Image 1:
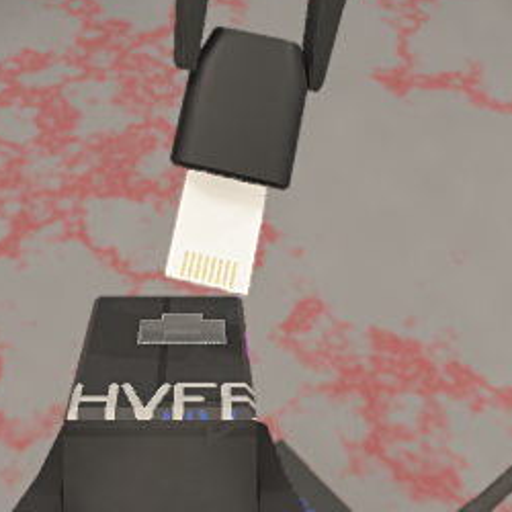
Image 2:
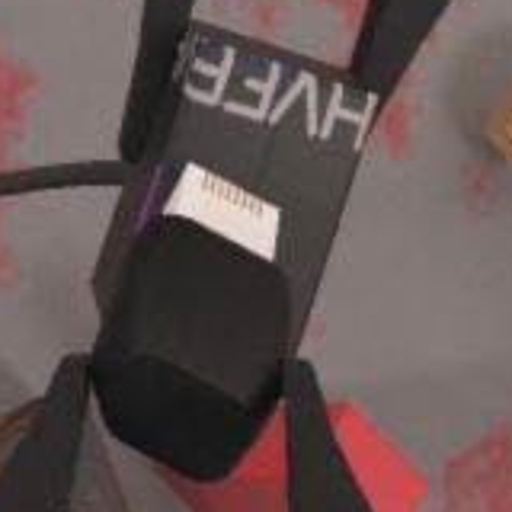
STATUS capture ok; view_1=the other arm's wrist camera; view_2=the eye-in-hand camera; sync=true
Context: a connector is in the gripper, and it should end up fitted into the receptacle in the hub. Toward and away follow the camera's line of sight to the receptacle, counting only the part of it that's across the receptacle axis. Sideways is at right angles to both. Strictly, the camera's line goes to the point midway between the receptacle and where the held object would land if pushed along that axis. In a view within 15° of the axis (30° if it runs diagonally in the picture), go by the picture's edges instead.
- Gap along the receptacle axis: 9.5 mm
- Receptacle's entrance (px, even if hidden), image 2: (217, 241)

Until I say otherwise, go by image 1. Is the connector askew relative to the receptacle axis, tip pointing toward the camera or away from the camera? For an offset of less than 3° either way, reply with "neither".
Toward

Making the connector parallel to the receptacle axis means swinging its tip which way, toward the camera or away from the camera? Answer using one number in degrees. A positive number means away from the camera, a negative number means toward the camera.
17
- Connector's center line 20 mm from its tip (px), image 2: (199, 313)
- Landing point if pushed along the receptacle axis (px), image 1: (206, 350)
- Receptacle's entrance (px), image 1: (182, 331)
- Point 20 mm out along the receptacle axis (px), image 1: (182, 197)
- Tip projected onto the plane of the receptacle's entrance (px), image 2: (206, 183)
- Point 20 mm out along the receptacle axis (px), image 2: (253, 305)

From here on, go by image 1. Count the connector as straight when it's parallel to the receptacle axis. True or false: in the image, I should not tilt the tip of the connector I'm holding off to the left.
True

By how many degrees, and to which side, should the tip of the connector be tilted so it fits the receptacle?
13° to the right

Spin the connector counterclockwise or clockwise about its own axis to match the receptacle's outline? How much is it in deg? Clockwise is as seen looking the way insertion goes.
Counterclockwise, 6°

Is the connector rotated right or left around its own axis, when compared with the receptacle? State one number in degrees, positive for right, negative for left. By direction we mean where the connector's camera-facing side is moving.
-6

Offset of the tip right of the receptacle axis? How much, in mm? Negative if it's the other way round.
3.6

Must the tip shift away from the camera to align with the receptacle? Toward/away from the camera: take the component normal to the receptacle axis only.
Yes
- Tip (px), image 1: (206, 284)
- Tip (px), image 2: (221, 208)
